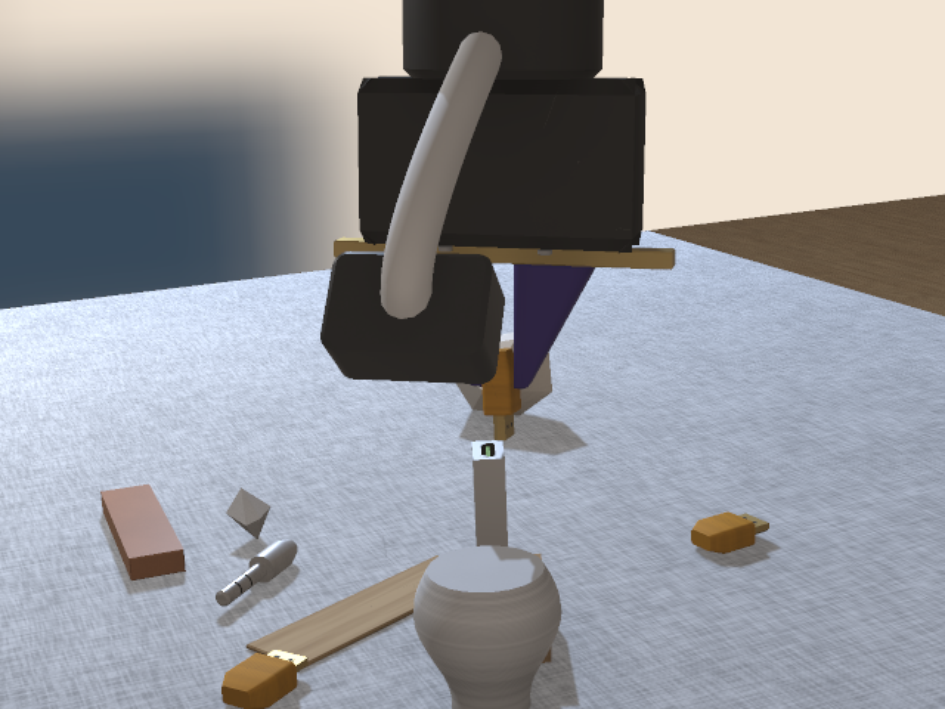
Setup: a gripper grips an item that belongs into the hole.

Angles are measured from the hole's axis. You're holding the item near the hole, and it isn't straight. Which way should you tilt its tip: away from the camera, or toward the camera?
away
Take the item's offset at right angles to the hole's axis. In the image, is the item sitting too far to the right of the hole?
Yes
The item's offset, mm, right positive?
6 mm
